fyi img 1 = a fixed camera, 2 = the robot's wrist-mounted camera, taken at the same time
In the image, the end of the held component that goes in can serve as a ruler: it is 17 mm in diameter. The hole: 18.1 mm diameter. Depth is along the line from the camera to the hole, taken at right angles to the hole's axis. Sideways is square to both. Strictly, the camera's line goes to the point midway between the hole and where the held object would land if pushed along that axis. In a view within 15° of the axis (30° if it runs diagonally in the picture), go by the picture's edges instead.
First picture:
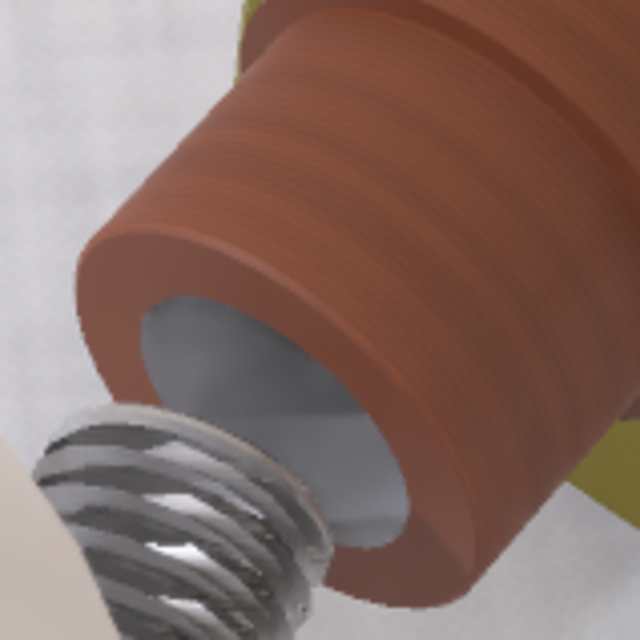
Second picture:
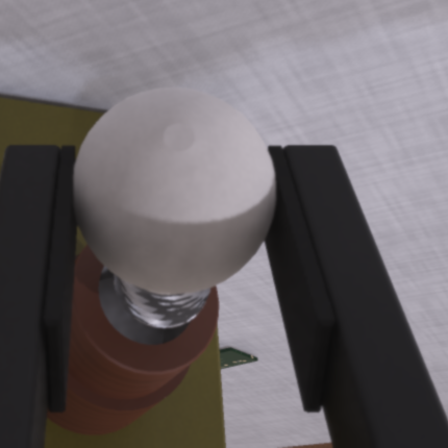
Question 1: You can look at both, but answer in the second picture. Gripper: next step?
Tilt the held component's back end 16° right, pivoting on its leading end. Move the held component 1 mm left. Then slide it straight in.

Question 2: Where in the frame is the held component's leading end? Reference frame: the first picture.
[193, 490]

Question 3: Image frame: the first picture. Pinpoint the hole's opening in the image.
[273, 423]

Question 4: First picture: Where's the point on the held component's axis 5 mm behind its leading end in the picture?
[159, 566]

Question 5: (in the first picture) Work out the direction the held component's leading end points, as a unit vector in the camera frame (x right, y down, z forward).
[0.36, -0.79, 0.50]

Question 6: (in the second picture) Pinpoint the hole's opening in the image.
[147, 293]

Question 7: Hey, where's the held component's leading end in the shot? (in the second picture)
[162, 282]

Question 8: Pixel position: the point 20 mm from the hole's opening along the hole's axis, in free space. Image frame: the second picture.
[185, 251]

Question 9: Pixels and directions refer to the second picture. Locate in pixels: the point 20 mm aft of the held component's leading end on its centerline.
[167, 233]

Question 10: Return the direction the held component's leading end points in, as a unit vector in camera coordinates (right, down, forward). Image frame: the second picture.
[0.00, 0.60, 0.80]

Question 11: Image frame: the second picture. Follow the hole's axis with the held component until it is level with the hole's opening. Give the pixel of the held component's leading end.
[151, 293]

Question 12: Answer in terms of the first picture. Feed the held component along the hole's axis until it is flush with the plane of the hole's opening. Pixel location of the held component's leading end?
[261, 415]
